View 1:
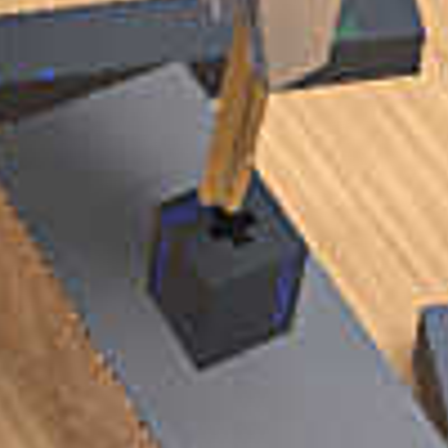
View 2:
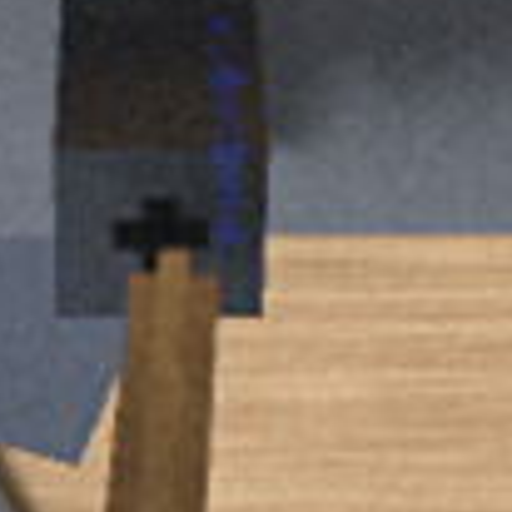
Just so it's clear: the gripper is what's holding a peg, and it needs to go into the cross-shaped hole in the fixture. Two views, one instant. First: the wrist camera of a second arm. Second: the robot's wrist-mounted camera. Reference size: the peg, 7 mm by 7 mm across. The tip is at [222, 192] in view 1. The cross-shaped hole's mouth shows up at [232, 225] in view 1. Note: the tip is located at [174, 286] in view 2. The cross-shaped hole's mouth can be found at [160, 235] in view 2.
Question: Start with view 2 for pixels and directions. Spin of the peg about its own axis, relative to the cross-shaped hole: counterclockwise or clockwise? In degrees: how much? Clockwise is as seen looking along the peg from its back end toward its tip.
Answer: 0°

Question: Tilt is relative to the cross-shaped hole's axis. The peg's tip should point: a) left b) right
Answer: a

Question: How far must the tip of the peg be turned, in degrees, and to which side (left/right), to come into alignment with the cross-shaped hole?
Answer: 4 degrees, left

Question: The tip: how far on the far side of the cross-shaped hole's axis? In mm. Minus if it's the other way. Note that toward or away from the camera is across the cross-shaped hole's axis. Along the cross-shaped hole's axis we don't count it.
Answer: -2
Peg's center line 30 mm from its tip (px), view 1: [248, 81]
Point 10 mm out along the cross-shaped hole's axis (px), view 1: [238, 188]
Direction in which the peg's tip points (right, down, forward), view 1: [-0.12, 0.57, 0.81]
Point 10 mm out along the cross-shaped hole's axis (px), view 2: [162, 316]
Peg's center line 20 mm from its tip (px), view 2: [159, 473]
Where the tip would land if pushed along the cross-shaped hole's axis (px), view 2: [172, 214]
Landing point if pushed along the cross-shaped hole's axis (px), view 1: [217, 225]

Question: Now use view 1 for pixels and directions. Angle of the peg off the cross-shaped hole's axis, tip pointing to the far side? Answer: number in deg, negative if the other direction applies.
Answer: 3

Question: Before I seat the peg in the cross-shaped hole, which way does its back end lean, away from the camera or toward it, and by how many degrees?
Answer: Toward the camera, by 3 degrees.
